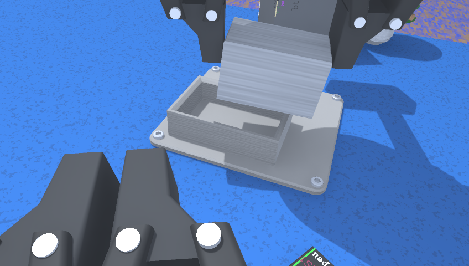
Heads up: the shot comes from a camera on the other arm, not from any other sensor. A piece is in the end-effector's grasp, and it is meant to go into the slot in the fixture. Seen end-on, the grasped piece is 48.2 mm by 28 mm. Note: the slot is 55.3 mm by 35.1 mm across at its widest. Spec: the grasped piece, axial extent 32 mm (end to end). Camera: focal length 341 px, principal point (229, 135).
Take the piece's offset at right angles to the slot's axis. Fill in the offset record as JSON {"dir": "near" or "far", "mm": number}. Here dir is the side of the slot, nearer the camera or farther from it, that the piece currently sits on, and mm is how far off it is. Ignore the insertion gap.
{"dir": "near", "mm": 5.8}
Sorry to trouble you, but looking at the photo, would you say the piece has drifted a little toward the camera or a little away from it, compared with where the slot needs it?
toward
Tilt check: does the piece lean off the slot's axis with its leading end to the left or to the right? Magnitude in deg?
left, 4.3°
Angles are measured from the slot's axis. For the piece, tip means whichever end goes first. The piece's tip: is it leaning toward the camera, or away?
away
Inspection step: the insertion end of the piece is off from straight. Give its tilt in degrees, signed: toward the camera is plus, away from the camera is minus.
-2.7°
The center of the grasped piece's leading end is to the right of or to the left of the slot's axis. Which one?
right
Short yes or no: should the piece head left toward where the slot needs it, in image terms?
Yes
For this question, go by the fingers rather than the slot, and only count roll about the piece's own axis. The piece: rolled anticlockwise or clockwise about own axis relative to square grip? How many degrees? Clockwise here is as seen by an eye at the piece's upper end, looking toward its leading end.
clockwise, 8.2°
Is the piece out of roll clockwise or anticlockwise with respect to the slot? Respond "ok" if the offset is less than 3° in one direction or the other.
anticlockwise
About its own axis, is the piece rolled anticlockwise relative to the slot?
yes
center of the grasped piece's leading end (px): (266, 93)
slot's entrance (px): (234, 104)
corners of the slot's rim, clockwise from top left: (201, 79), (288, 100), (273, 135), (175, 108)
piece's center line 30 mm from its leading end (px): (279, 41)
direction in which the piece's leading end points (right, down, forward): [-0.13, 0.73, 0.67]
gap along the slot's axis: 12.7 mm
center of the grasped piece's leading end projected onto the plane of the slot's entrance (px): (263, 113)
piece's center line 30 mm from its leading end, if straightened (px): (274, 39)
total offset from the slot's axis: 17.7 mm
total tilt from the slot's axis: 5.1°
